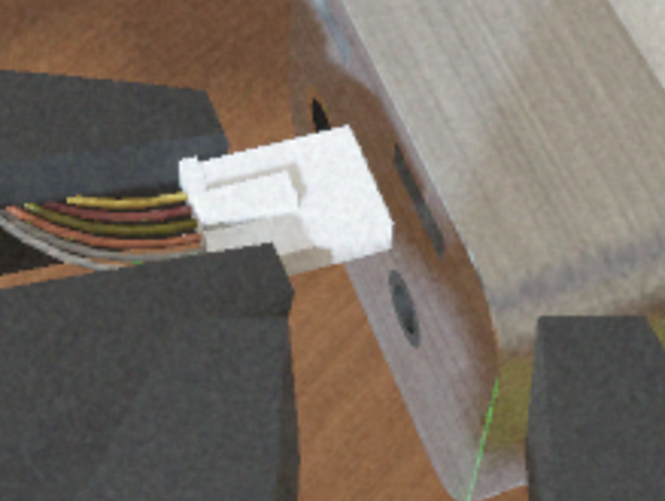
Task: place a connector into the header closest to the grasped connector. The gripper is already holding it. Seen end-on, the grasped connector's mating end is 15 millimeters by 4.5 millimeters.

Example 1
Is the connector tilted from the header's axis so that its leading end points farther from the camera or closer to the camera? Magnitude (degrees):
closer, 0.5°

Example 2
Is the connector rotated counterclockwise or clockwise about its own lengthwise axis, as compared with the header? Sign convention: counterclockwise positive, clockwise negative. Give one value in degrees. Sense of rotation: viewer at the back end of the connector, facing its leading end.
3.0

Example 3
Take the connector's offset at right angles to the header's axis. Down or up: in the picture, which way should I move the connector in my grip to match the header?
down

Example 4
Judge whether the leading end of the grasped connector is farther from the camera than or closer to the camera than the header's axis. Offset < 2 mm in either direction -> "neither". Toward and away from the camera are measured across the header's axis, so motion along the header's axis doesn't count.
closer

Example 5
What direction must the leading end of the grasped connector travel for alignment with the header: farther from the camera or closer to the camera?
farther

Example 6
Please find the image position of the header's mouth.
(418, 201)

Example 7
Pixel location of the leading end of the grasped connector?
(371, 185)

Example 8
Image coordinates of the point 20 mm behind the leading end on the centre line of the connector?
(202, 229)

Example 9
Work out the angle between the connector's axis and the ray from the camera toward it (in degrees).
76.5°

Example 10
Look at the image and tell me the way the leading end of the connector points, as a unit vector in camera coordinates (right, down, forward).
[0.94, -0.23, 0.27]

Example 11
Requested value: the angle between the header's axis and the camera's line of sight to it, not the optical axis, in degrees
74.4°

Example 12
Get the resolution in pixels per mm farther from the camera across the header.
2.2

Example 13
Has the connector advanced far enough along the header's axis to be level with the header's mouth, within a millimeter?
no

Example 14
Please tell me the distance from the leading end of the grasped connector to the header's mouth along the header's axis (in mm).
6.6 mm

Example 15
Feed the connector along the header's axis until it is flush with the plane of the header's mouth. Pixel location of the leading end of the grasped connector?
(424, 169)

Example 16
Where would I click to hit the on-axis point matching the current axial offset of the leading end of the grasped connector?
(367, 217)
